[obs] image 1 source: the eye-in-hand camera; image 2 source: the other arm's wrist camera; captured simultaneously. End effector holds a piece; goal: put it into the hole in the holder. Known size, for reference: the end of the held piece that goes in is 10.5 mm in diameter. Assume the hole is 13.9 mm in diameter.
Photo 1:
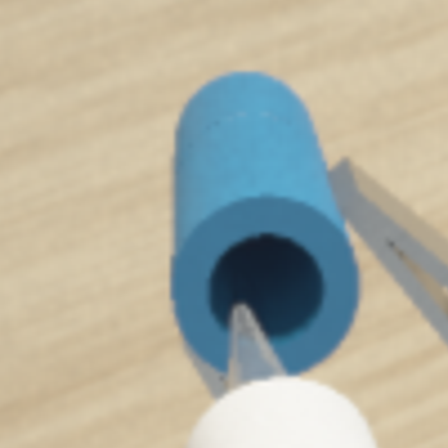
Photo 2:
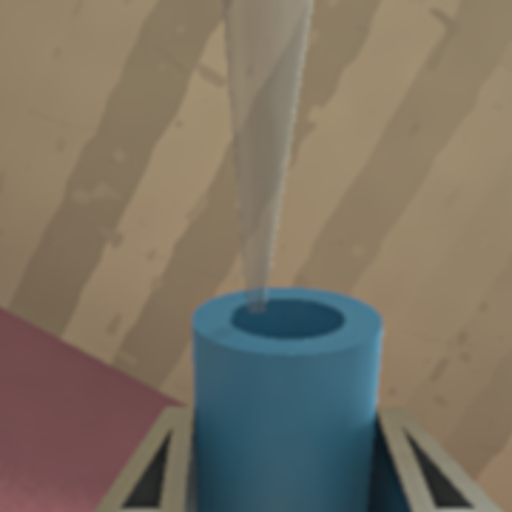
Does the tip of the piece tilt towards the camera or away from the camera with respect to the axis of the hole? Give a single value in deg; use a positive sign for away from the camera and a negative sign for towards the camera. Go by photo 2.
3
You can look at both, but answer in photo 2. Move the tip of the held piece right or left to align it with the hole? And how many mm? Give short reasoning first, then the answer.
Tip at x=255, y=309, hole at x=286, y=317
Gap along the axis ≈ 1.0 mm
Pushed straight in, it lands at x=254, y=317
Its miss has a component of 31.9 px left
Scale that way ≈ 8.44 px/mm
Offset = 31.9 / 8.44 = 3.8 mm
Final answer: 3.8 mm right
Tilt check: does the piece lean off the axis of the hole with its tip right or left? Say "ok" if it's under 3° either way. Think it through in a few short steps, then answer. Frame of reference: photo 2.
Tip at x=255, y=309
30 mm back along its center line: x=266, y=30
If it were straight, that would be at x=258, y=28
The difference has a component of 8.1 px right
At about 9.88 px/mm, that's 8.1 / 9.88 = 0.8 mm
Its tail end leans asin(0.8 / 30) = 2° that way, so its tip points left
Final answer: ok
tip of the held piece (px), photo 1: x=240, y=314
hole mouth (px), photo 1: x=265, y=292
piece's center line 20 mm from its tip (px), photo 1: x=257, y=382
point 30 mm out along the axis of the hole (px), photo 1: x=279, y=388
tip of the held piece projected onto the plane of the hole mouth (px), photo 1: x=240, y=311
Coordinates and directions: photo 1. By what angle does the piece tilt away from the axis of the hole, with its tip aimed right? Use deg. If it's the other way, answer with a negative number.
-3
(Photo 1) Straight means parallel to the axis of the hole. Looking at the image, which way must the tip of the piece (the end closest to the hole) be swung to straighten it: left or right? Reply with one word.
right
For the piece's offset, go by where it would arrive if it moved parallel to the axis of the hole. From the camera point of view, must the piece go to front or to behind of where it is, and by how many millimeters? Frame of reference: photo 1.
To front, 1.9 mm
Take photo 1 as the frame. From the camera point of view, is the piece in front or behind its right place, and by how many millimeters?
Behind, 1.9 mm
